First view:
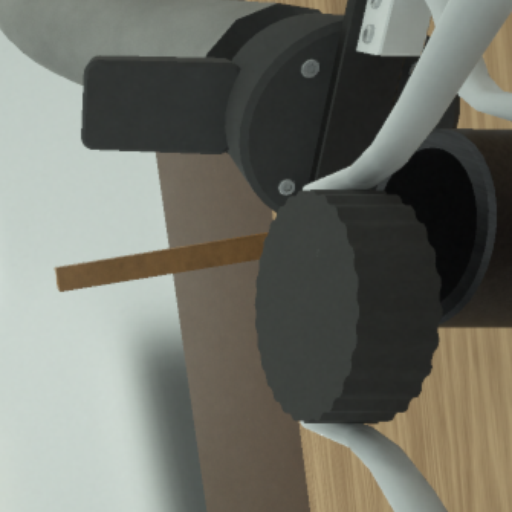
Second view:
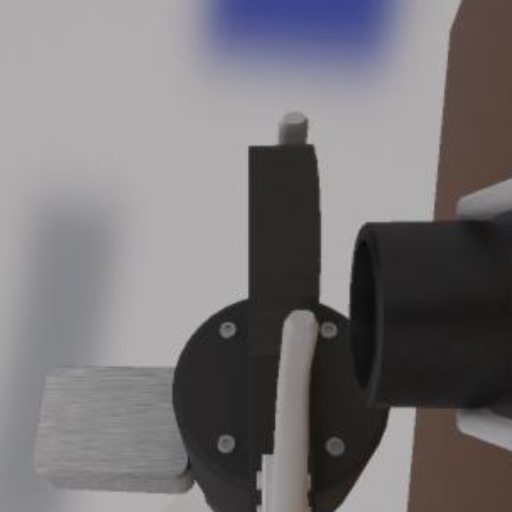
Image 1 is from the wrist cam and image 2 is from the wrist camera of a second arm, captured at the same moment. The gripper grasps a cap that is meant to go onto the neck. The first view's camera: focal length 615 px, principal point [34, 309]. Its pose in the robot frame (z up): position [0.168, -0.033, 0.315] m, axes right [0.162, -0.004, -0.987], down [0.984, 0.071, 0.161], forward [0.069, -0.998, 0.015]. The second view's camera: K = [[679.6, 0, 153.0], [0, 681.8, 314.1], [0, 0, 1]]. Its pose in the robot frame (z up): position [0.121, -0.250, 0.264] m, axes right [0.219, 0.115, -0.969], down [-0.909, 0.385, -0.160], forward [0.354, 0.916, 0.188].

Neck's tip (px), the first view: [418, 230]
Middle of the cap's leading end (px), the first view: [364, 306]
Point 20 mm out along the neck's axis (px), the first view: [298, 229]
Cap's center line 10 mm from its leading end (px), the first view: [305, 306]
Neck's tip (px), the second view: [361, 314]
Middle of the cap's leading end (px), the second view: [310, 250]
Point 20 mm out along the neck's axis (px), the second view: [247, 314]
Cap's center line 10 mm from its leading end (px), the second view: [256, 251]
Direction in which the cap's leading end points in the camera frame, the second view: [0.99, 0.00, -0.14]
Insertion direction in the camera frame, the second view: [0.99, 0.00, -0.14]
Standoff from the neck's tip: 8.5 mm
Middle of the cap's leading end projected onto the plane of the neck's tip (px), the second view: [357, 250]
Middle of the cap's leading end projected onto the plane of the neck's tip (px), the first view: [415, 307]
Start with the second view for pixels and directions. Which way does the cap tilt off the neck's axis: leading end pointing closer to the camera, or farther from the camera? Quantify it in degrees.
0°
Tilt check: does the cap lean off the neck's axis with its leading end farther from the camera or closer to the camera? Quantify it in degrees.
0°
